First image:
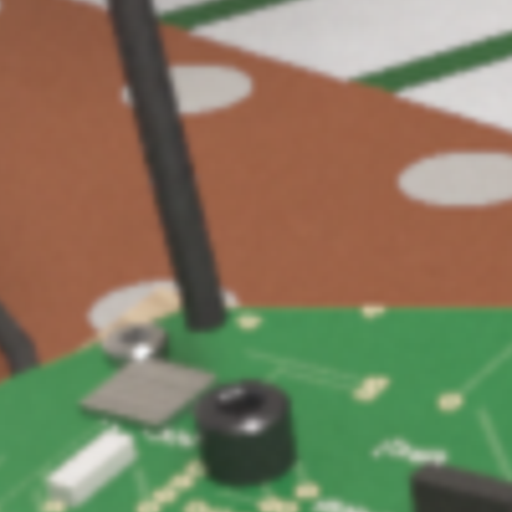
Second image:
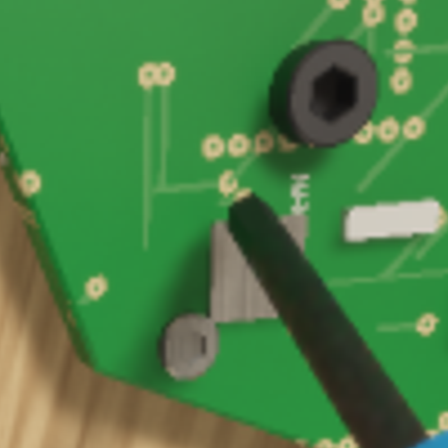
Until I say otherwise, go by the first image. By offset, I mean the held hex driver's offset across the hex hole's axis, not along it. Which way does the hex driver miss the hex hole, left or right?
left

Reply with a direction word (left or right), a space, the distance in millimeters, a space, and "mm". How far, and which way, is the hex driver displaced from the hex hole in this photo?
left 2 mm

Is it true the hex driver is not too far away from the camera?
No

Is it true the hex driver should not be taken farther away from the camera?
Yes

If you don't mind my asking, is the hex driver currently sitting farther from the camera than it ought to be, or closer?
farther

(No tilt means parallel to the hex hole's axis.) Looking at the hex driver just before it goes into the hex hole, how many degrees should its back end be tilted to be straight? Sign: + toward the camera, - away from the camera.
+10.8°

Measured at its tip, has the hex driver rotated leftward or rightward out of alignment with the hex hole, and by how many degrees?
Rightward, 4.7°

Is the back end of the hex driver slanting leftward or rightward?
It slants leftward.
